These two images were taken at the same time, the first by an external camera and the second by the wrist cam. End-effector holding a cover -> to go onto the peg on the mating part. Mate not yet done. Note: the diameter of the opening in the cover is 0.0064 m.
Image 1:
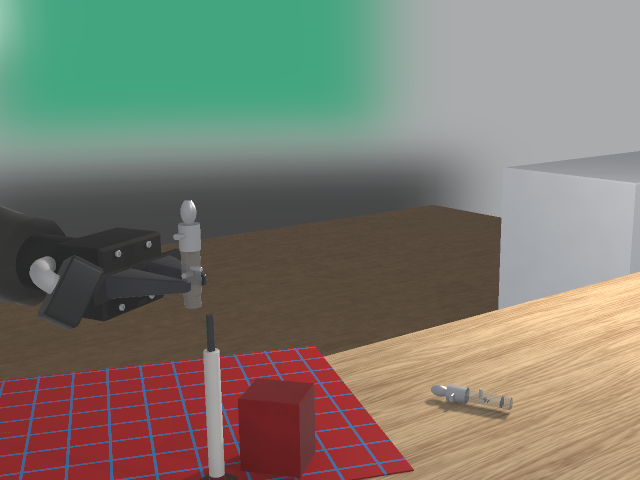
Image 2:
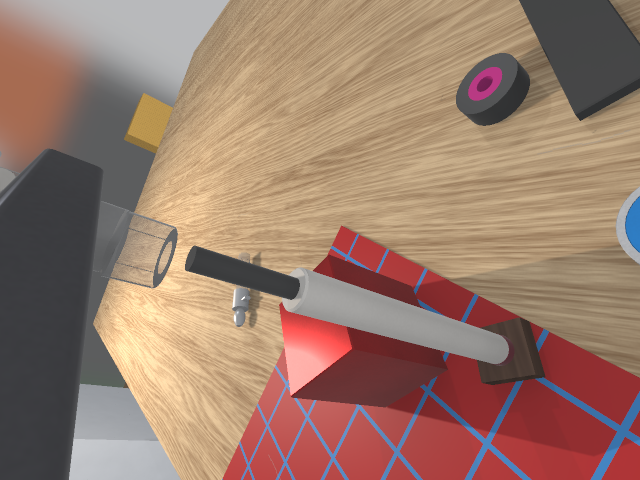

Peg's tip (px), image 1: [209, 314]
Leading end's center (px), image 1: [193, 306]
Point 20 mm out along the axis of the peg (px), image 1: [208, 288]
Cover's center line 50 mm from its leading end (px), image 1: [189, 239]
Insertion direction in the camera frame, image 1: [0.01, 0.98, 0.21]
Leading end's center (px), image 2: [164, 257]
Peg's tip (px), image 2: [190, 258]
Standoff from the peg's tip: 8 mm
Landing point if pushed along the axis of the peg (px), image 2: [205, 269]
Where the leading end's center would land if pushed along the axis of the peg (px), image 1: [193, 316]
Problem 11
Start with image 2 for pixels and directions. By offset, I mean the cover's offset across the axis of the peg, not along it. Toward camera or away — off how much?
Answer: 12 mm toward the camera.
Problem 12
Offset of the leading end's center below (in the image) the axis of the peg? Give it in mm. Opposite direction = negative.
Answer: 1
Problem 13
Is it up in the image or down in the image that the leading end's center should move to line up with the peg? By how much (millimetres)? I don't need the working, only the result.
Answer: Up, 1 mm
